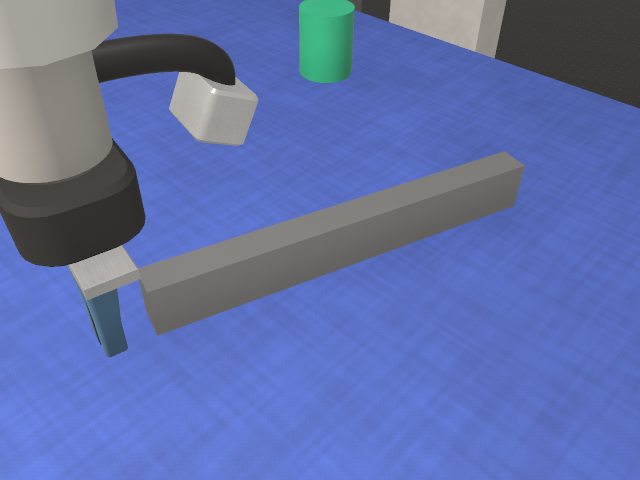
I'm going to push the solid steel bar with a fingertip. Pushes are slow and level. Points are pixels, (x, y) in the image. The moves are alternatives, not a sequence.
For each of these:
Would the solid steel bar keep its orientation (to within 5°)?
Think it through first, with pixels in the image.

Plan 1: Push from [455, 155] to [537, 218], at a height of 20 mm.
Center of mass: [350, 233]
Looking along the push, its line passes 99 mm left of the center of mass.
Pushing on the left turns it clockwise.
Answer: No

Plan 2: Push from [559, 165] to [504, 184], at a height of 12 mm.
Center of mass: [350, 233]
The line of the push goes through the center of mass.
That leaves almost no lever to turn it.
Answer: Yes
